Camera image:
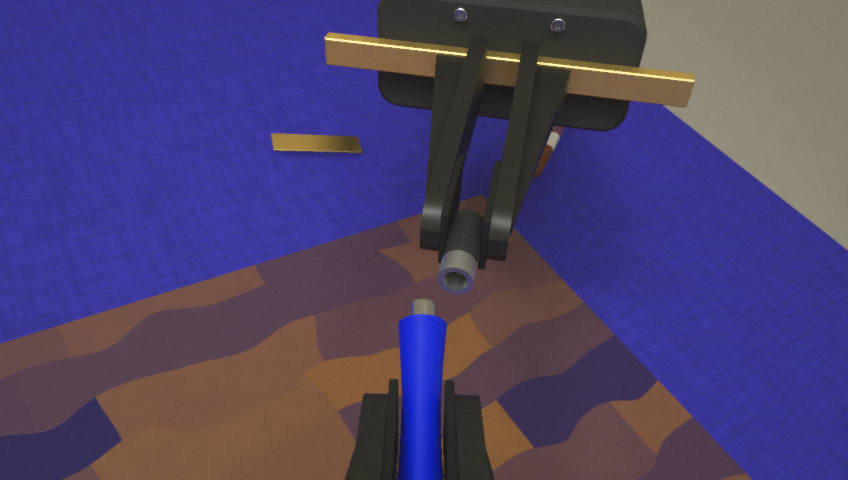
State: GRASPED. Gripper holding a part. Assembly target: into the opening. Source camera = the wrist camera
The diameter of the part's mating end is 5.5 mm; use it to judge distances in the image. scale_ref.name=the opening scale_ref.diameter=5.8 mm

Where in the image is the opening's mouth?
[455, 281]

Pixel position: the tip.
[422, 304]

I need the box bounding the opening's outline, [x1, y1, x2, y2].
[443, 271, 467, 290]

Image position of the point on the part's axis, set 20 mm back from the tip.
[421, 390]

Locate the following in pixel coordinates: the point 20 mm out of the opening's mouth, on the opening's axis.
[440, 345]

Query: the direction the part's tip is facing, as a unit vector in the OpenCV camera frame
[0.01, -0.82, 0.57]

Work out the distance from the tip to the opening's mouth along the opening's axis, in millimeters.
9

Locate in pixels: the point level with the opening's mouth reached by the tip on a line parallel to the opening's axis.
[430, 276]

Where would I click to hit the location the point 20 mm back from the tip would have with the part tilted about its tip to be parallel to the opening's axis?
[404, 374]

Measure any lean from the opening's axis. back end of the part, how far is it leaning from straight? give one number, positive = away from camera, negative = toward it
+14°

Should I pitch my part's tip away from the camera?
Yes.

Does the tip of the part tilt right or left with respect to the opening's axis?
Left
